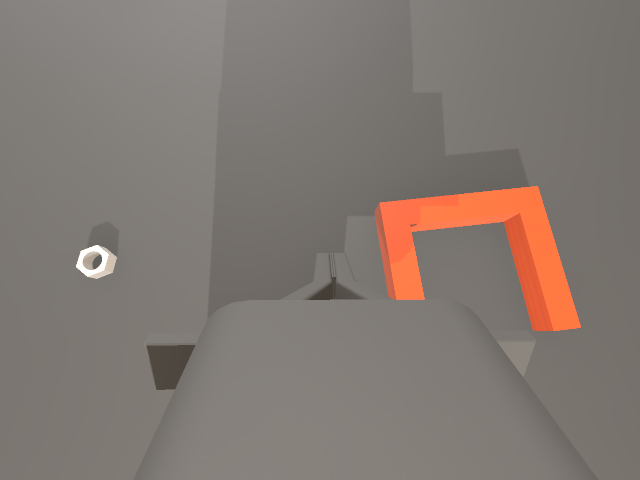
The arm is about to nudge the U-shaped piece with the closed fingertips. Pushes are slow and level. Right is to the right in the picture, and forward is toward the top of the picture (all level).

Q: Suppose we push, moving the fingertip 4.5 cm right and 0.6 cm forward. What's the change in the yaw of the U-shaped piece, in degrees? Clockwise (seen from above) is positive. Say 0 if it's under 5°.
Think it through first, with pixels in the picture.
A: The push goes from [330, 265] to [410, 255].
In the picture, it goes mostly right.
The center of mass is at [465, 249].
The push's line passes through the center of mass.
Pushing right, through the center of mass, slides it with almost no turn.
Answer: 0
